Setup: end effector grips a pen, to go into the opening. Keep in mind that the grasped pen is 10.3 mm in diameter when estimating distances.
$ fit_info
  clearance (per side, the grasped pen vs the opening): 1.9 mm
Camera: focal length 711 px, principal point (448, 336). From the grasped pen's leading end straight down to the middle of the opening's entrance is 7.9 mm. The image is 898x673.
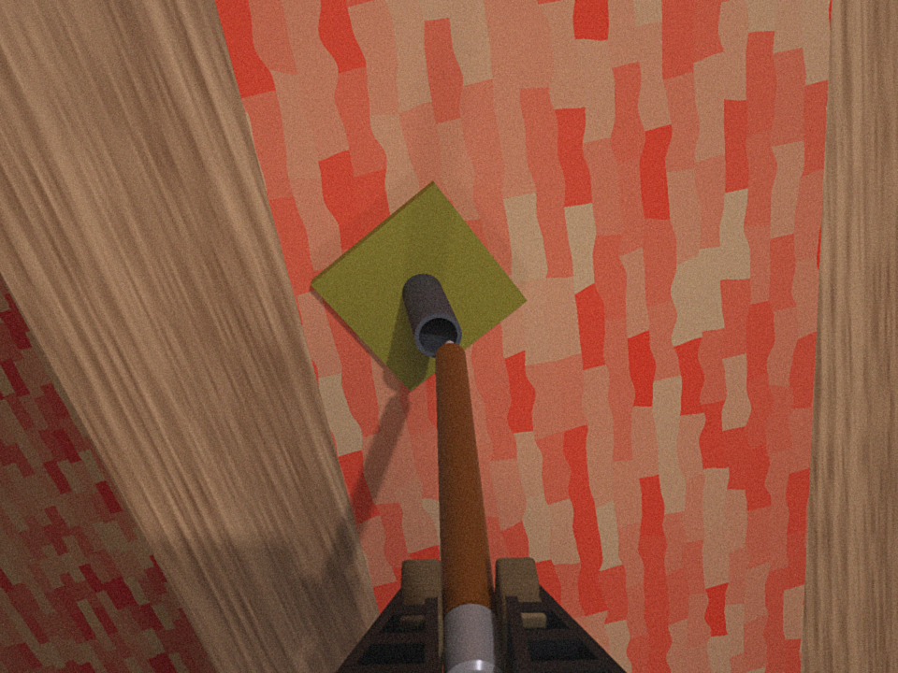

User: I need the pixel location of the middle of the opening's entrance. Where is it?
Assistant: (438, 335)

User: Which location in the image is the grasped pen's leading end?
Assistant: (449, 340)

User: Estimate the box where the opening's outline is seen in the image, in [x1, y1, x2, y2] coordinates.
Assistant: [419, 317, 457, 353]

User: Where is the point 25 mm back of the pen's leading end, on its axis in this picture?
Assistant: (451, 371)

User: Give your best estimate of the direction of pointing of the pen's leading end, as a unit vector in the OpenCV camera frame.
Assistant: [-0.03, -0.39, 0.92]

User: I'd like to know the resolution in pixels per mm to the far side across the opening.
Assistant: 2.5

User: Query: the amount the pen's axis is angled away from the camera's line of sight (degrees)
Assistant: 23

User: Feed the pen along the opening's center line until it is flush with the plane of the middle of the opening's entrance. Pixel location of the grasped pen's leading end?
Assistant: (446, 332)

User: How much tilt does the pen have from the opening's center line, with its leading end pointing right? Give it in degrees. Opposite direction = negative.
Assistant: 7
